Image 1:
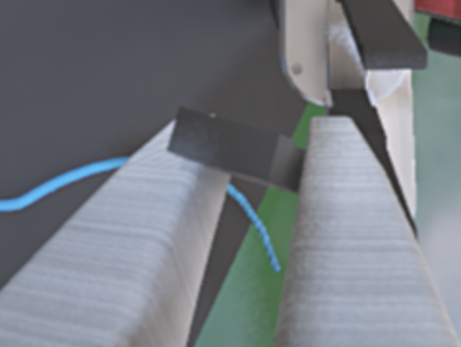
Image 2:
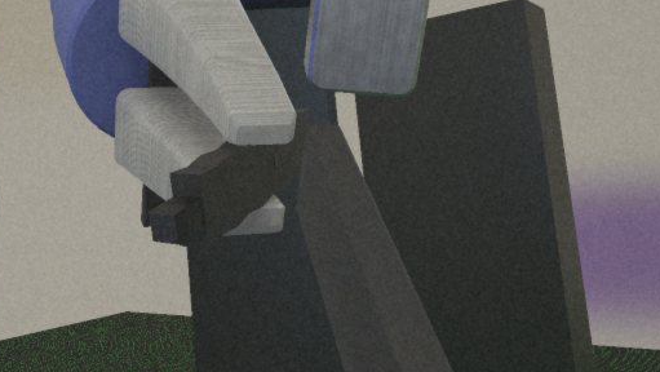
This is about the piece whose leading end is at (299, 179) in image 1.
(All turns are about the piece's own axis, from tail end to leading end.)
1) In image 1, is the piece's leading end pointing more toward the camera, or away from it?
Away
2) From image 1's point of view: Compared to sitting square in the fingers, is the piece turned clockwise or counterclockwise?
Clockwise
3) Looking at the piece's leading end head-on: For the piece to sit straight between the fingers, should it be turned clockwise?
Yes
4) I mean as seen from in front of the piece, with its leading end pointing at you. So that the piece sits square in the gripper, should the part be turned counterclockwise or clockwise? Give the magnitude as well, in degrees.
13.5 degrees clockwise
